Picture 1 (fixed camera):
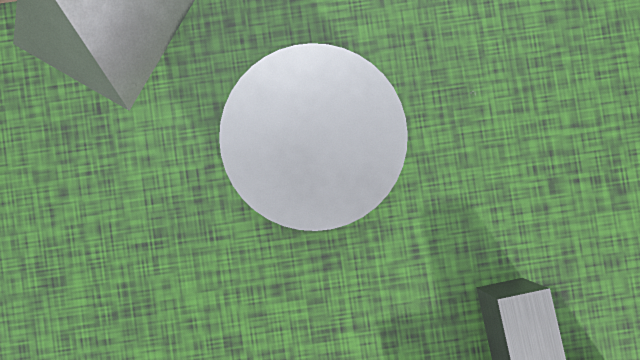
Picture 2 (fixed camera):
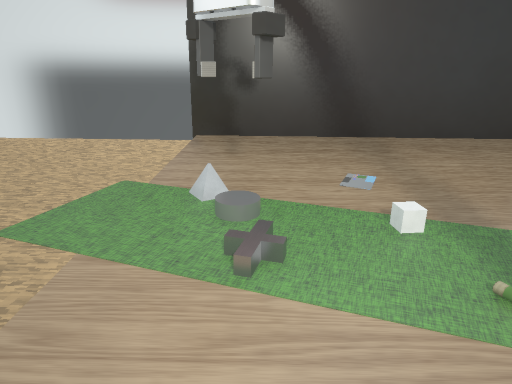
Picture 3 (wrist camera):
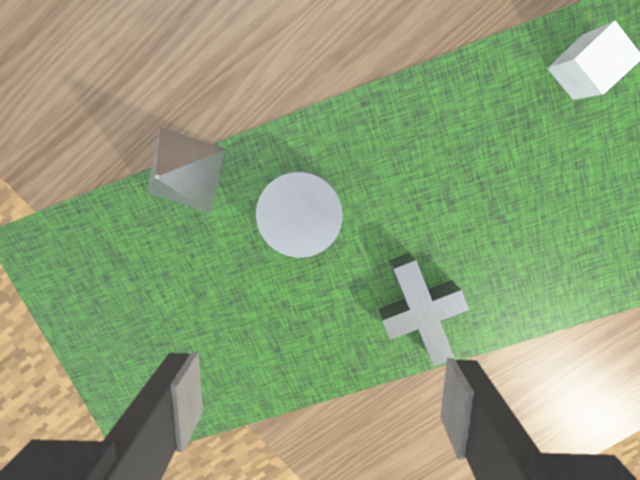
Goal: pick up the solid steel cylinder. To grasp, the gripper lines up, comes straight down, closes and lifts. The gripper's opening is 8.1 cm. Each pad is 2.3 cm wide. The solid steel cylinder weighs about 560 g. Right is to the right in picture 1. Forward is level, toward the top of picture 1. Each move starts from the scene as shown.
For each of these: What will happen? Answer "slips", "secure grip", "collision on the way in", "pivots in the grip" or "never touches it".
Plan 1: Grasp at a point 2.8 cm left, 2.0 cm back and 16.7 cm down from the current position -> never touches it
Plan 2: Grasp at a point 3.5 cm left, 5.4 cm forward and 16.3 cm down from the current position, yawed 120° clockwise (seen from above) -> slips
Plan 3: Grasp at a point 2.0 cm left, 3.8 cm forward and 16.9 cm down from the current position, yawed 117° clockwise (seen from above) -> secure grip
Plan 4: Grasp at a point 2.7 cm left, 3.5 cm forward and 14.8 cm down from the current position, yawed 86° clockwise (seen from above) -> never touches it
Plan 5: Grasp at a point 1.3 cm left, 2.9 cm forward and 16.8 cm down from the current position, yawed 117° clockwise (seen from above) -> secure grip
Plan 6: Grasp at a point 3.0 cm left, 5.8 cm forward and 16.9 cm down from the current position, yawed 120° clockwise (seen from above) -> slips
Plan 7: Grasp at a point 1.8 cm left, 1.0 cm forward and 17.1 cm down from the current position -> secure grip
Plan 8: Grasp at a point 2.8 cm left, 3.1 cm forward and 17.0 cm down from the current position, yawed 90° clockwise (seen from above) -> secure grip
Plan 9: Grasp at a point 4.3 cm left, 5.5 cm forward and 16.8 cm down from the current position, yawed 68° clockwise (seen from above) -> collision on the way in
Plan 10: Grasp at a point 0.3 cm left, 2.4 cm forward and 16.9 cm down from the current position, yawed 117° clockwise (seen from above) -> secure grip
